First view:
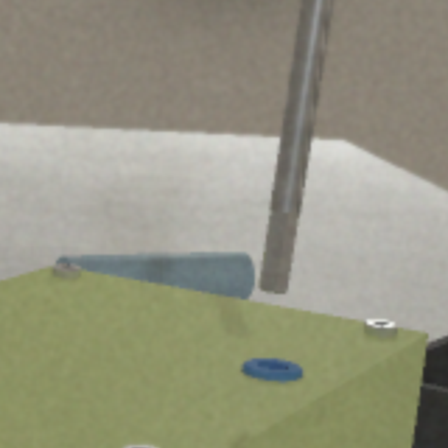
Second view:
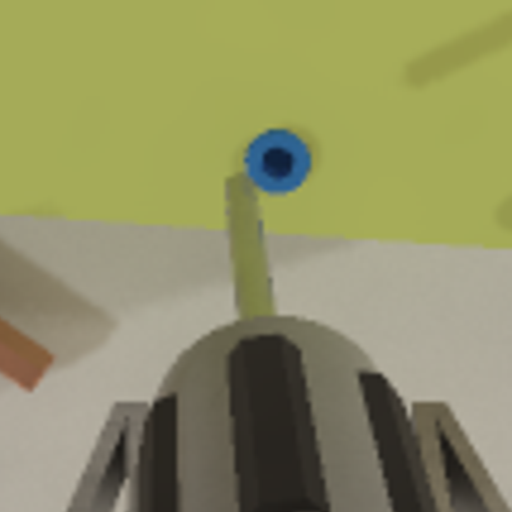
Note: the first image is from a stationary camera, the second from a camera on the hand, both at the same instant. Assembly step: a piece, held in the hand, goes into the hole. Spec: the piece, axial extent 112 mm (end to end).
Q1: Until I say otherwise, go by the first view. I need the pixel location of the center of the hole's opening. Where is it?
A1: (272, 365)
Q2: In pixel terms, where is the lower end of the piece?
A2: (272, 291)
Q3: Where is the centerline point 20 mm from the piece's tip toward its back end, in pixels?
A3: (297, 129)
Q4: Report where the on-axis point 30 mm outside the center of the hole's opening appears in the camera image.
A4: (299, 130)
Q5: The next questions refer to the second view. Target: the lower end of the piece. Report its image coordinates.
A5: (239, 186)
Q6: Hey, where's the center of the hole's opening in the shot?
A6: (277, 163)
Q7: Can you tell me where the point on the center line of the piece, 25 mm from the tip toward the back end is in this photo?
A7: (248, 253)
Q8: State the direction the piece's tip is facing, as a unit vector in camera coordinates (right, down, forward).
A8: [0.00, -0.37, 0.93]
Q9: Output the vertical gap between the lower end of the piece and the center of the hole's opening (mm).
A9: 10.4
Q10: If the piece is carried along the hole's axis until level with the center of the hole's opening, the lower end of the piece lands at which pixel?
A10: (246, 163)
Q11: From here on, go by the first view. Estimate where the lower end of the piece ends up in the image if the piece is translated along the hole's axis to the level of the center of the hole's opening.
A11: (263, 371)
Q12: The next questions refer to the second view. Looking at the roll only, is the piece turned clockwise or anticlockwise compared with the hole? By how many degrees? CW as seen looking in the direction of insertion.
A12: Can't tell exactly from this view: probably between 25° clockwise and 11° anticlockwise. A closer look or another angle would help.
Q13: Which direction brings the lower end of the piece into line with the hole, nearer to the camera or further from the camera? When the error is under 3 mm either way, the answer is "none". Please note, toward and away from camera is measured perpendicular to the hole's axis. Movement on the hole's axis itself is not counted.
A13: none
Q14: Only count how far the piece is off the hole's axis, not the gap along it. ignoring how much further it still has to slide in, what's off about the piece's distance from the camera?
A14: it's too far
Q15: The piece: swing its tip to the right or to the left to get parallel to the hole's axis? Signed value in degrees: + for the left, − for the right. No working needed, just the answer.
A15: -6
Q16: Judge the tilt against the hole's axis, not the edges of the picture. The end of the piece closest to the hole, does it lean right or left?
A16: It leans left.
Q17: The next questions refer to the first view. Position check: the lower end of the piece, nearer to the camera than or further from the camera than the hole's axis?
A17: Nearer
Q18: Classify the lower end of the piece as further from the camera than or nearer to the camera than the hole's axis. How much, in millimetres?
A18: 3.6 mm nearer
